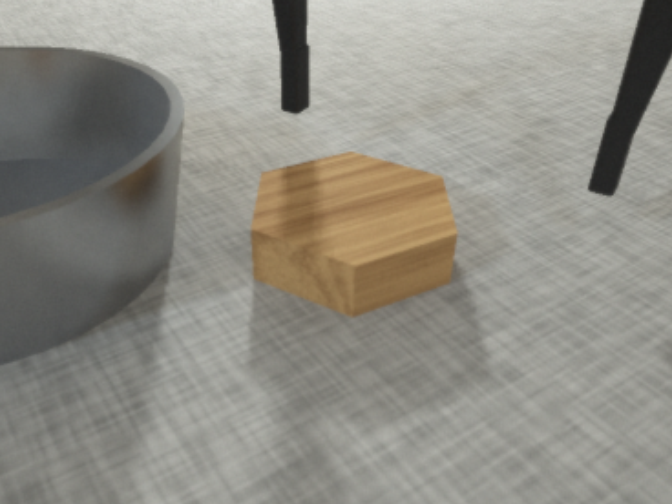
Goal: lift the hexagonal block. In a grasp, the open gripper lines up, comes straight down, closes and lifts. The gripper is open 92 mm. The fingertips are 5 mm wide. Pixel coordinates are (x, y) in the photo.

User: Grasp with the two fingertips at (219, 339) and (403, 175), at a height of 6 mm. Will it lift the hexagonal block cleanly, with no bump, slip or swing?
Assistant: Yes.
